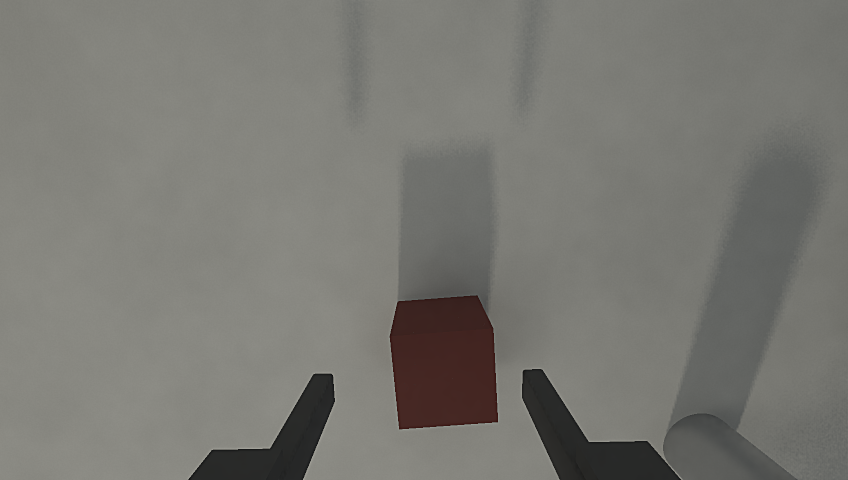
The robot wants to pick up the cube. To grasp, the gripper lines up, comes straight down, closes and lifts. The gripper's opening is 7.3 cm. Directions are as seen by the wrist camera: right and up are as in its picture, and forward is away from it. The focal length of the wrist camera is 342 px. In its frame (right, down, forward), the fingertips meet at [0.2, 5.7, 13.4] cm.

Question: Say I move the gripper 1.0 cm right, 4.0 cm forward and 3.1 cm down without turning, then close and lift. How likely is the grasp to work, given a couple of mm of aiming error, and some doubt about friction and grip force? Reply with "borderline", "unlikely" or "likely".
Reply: borderline
